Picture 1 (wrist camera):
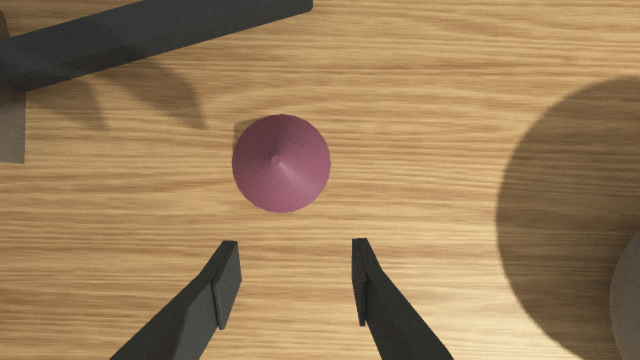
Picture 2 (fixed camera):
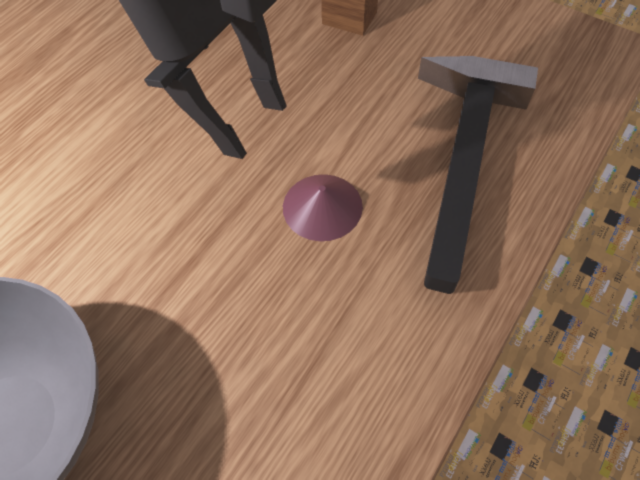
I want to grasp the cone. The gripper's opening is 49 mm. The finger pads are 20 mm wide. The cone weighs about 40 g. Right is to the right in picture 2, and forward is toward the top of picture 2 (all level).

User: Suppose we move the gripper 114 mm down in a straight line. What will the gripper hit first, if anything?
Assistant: The table
